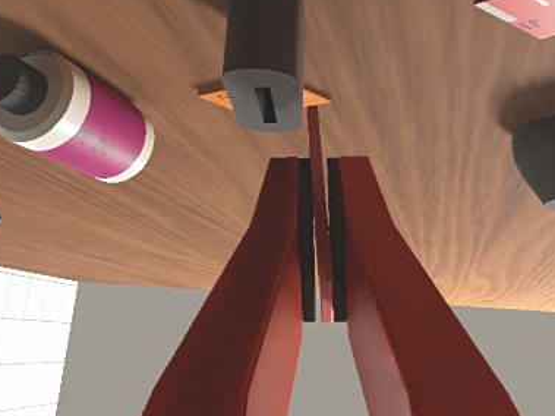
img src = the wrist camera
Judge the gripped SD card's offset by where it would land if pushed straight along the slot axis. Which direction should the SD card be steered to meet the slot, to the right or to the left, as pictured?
It should be steered to the left.

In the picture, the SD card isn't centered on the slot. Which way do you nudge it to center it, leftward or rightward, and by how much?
Leftward, 9.7 mm

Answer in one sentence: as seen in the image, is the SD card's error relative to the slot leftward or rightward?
Its error is rightward.

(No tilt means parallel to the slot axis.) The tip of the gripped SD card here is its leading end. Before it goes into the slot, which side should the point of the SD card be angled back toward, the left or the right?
It should be angled back toward the right.

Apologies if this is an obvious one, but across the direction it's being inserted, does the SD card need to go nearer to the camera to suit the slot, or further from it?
nearer

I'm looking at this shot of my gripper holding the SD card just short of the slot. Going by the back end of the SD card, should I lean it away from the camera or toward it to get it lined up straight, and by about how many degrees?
Away from the camera, 13°

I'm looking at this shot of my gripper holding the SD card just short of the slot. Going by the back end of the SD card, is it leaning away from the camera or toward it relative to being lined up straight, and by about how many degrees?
Toward the camera, 13°

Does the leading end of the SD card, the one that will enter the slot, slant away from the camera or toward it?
away
